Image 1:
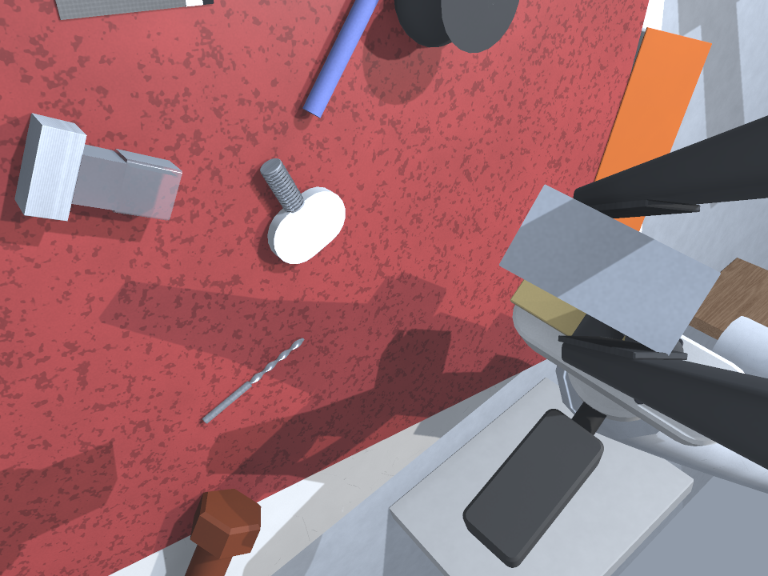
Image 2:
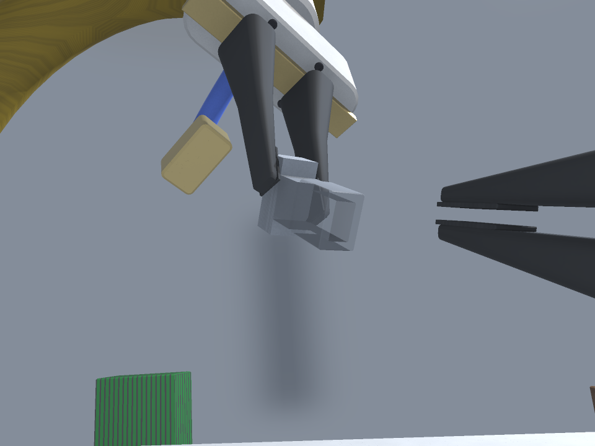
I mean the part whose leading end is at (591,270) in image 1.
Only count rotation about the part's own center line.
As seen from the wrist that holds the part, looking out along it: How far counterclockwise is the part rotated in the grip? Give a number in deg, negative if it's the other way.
-25
